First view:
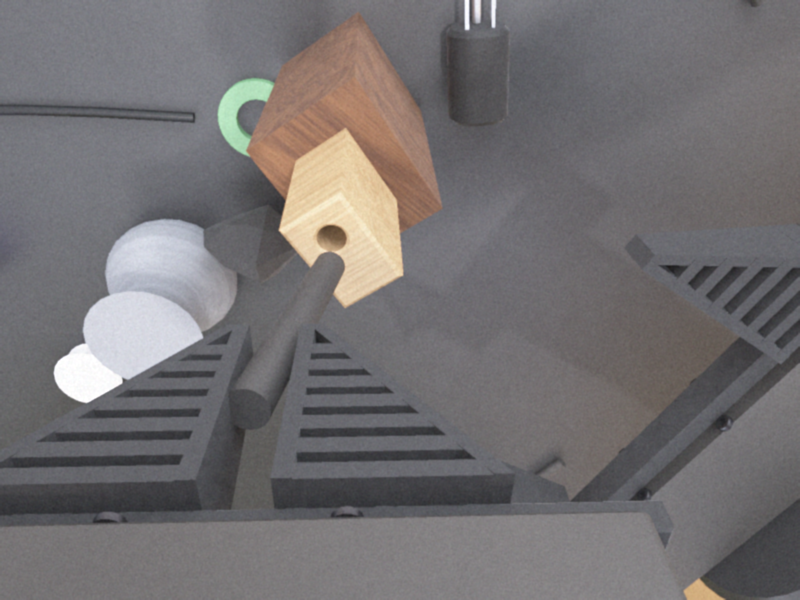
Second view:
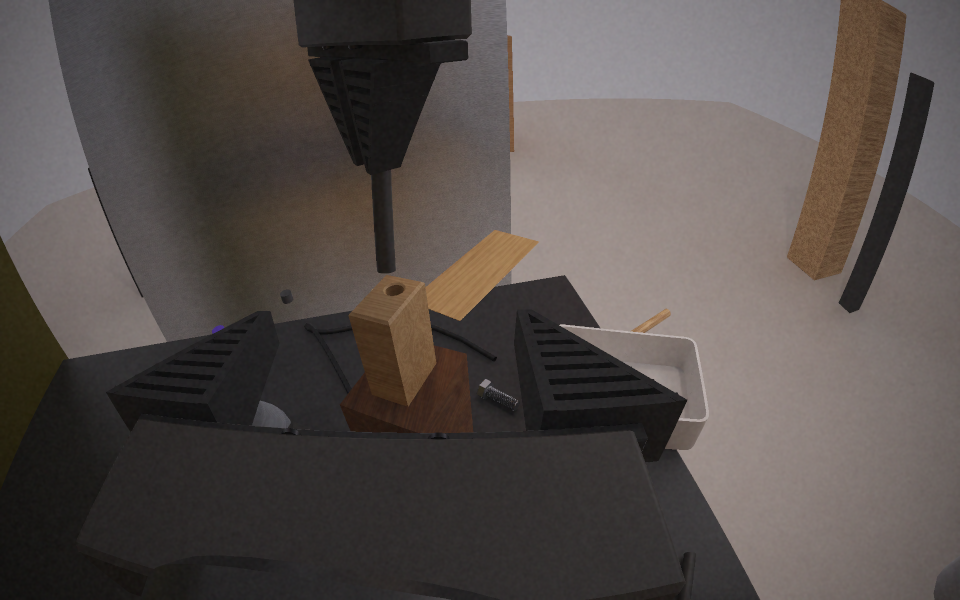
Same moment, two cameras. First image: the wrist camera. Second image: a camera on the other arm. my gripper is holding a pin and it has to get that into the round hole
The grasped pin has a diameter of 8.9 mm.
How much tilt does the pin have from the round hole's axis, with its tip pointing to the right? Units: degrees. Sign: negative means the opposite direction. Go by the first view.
10
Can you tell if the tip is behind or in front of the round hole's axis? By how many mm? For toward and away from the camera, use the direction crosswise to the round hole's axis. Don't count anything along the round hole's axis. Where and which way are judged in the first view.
behind, 2.1 mm
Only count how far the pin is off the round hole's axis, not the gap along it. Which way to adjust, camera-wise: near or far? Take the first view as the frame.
Near.
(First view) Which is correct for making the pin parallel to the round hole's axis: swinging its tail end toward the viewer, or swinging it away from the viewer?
away
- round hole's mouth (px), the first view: (331, 239)
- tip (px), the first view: (330, 265)
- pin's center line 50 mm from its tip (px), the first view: (283, 346)
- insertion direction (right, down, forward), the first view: [-0.04, -0.56, 0.83]
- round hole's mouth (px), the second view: (394, 289)
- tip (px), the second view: (386, 270)
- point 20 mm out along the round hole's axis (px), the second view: (387, 253)
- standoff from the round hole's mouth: 11.8 mm
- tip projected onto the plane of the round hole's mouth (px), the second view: (390, 290)
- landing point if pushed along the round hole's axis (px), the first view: (331, 246)
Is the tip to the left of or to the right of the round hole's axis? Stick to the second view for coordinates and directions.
left
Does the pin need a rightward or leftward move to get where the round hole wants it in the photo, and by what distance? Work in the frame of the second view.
Rightward, 2.0 mm
